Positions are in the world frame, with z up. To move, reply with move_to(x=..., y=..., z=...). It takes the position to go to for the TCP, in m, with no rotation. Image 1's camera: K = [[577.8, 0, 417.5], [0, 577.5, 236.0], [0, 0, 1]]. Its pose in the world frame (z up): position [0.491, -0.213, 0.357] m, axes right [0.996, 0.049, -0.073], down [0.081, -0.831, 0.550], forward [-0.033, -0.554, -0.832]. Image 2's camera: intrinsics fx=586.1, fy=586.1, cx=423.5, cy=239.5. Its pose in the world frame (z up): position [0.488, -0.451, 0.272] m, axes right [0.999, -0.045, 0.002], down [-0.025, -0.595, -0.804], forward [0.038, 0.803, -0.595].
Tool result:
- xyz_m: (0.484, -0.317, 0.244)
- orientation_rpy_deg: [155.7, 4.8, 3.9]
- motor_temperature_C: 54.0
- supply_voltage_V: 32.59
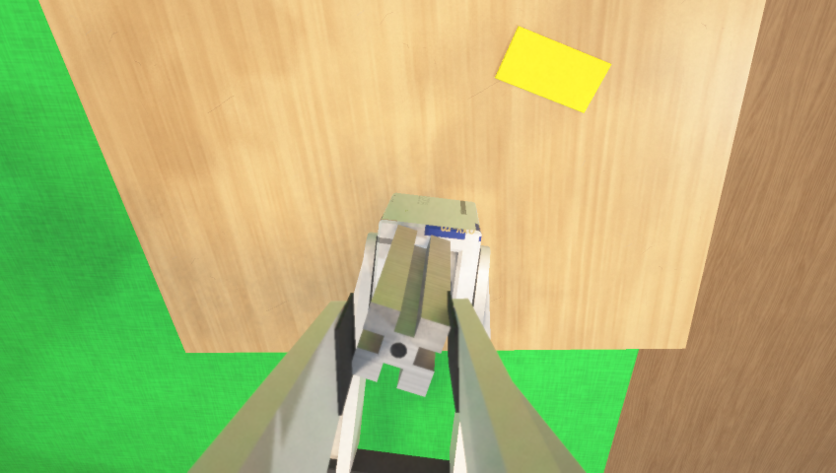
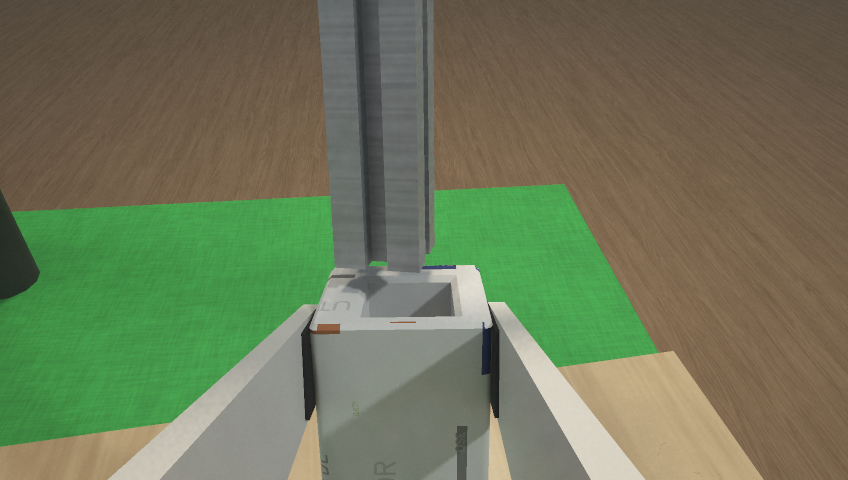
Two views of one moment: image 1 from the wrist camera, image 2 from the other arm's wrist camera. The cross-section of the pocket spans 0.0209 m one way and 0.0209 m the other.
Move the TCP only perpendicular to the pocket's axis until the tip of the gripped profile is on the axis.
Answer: move_to(x=0.489, y=-0.326, z=0.247)
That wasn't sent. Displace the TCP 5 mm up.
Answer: move_to(x=0.484, y=-0.317, z=0.249)
